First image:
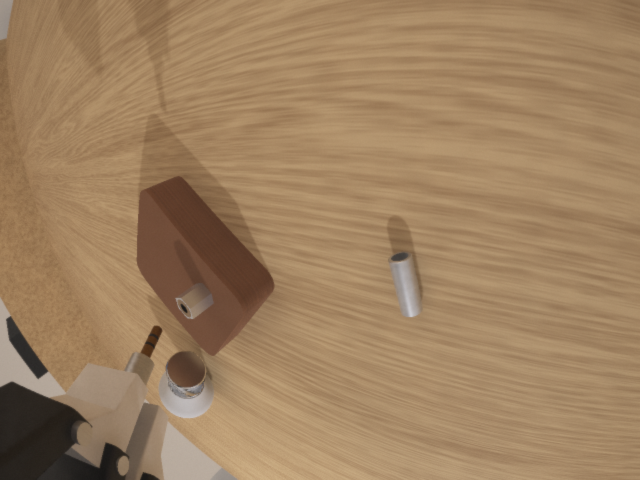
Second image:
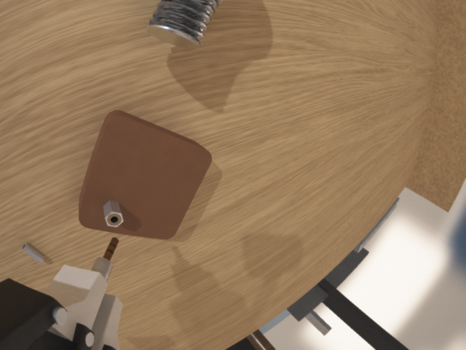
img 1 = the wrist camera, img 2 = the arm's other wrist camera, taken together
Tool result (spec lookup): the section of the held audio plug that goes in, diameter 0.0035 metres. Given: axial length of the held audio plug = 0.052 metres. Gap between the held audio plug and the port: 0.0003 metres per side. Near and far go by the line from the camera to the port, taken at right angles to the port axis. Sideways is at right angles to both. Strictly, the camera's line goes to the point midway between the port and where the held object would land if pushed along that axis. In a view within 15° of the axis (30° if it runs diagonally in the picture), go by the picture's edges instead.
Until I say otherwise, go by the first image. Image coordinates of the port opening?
(184,308)
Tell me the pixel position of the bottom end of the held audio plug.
(158,328)
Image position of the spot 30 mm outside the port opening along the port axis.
(117,357)
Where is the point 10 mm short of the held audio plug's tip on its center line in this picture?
(147,350)
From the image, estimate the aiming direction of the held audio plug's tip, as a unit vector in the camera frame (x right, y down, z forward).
[-0.01, -0.51, 0.86]
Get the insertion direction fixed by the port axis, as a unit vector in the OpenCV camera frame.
[0.52, -0.43, 0.74]
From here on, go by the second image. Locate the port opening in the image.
(114,219)
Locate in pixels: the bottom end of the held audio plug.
(115,239)
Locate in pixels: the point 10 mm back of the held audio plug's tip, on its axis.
(107,255)
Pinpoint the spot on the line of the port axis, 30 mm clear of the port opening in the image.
(125,264)
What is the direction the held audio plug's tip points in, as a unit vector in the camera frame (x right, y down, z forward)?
[-0.01, -0.51, 0.86]
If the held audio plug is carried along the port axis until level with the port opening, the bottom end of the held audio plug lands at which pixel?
(112,222)
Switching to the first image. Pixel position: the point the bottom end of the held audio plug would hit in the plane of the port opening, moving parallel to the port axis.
(185,307)
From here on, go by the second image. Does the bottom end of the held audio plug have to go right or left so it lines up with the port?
right
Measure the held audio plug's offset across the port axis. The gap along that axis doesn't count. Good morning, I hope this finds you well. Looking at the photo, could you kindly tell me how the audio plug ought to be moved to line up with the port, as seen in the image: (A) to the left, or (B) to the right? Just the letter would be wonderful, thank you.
B
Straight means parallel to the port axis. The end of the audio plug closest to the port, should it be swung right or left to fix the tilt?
It should be swung left.
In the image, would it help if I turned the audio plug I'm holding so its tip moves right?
No
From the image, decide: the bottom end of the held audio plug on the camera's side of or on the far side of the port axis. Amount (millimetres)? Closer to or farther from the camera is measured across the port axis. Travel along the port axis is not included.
1.5 mm to the far side
